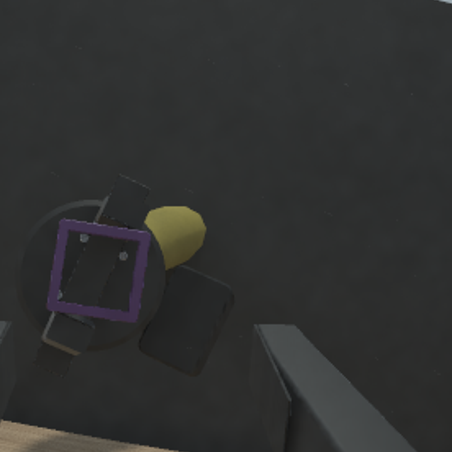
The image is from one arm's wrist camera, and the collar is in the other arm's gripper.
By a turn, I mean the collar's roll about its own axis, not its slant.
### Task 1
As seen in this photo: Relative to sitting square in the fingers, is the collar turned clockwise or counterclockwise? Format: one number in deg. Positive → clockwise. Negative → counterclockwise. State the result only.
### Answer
-16
